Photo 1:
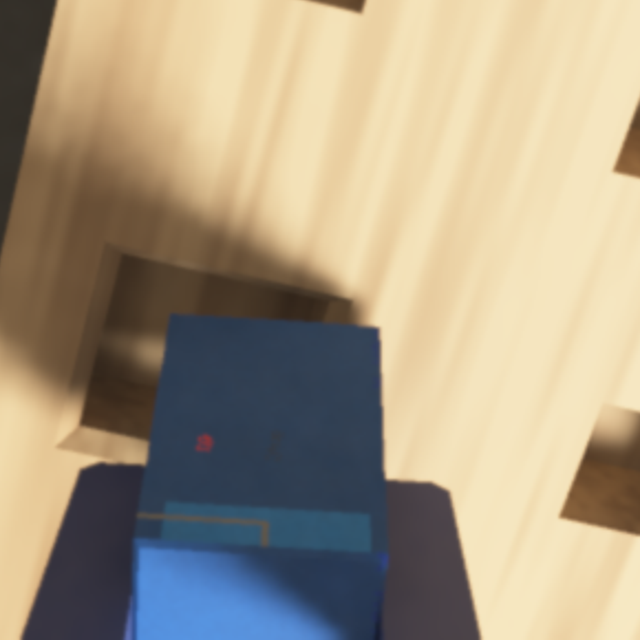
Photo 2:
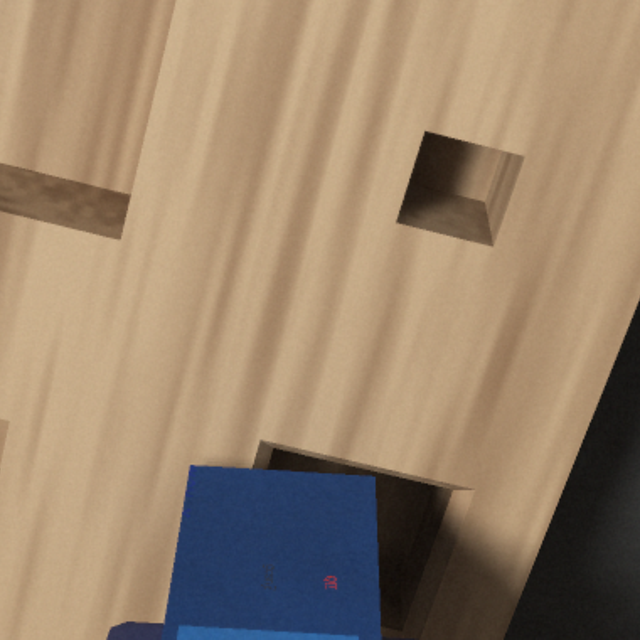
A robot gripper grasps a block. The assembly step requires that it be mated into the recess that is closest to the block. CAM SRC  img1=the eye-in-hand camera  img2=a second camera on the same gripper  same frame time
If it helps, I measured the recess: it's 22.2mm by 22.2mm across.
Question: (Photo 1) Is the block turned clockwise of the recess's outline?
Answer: No.
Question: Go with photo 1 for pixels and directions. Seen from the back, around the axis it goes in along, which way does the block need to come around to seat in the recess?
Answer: Clockwise
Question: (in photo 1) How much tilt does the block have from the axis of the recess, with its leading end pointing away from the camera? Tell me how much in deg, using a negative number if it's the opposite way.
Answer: -1
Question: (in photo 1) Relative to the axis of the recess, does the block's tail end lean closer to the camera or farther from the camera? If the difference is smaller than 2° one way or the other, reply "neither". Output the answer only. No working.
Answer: neither
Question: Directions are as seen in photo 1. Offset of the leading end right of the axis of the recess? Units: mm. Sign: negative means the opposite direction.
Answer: 7.5
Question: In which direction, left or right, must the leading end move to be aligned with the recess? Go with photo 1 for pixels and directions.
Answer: left
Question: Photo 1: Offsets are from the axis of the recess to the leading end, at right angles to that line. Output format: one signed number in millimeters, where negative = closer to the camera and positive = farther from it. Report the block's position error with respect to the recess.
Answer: 1.6
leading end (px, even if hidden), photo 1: (270, 403)
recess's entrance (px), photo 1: (200, 375)
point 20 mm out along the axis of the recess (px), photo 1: (185, 497)
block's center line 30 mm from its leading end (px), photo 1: (257, 609)
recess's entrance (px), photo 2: (339, 552)
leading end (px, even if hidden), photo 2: (277, 544)
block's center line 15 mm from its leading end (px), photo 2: (272, 625)
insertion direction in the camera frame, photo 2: [0.02, -0.42, 0.91]
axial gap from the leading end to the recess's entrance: 1.7 mm
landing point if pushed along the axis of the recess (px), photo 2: (278, 536)
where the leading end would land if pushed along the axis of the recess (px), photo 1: (270, 393)
